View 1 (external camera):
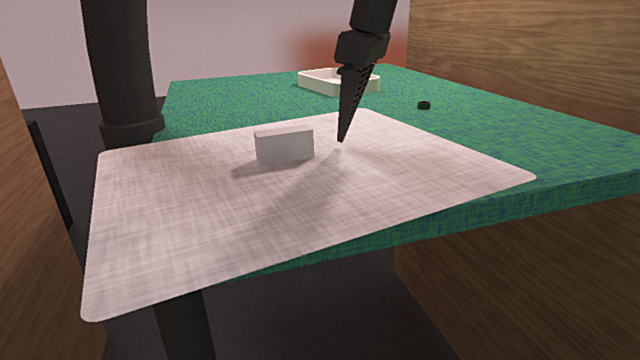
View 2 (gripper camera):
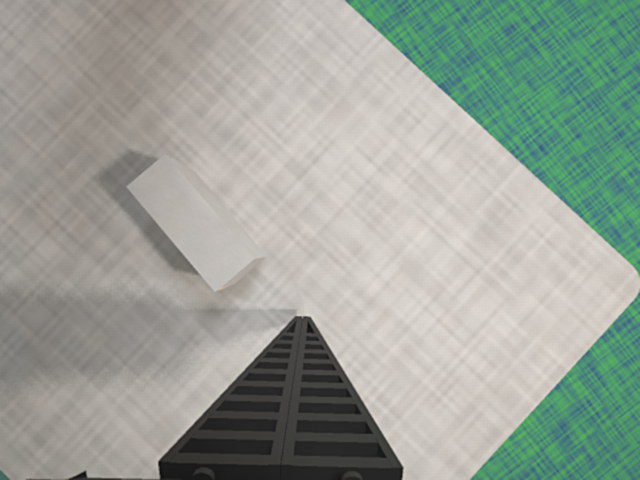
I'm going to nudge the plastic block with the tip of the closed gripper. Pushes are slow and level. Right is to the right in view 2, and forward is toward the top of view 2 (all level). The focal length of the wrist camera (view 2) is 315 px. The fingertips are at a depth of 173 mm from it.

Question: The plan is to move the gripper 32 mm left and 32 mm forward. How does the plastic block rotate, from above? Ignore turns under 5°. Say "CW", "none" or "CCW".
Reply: none

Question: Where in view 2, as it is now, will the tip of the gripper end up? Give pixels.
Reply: (245, 263)

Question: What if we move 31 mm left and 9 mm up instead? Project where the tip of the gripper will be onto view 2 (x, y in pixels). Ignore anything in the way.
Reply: (241, 325)

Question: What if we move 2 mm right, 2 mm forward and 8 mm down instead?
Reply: (307, 314)

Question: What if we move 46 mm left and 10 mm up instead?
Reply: (212, 326)

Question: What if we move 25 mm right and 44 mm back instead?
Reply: (347, 403)

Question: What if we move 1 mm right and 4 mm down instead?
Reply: (304, 319)

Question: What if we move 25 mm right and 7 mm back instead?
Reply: (349, 335)
